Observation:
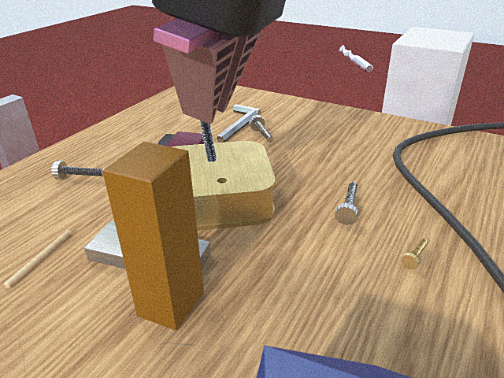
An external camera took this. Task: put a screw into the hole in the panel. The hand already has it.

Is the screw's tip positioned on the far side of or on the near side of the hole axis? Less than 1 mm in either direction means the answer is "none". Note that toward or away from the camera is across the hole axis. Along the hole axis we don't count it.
near side
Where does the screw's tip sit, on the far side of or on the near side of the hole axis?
near side
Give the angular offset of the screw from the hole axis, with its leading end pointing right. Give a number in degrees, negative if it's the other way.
6
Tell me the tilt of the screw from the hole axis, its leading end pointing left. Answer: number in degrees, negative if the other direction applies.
-6
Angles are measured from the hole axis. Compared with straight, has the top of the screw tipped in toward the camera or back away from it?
It has tipped 8 degrees back away from the camera.
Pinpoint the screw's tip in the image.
[212, 160]
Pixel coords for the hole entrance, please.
[222, 180]
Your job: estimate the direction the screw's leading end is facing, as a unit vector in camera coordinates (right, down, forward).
[0.14, 0.89, 0.43]
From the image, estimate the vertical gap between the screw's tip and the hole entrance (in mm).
17 mm
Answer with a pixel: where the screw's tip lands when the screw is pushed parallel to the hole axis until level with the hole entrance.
[213, 183]
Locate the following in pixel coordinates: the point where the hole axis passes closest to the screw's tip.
[220, 157]
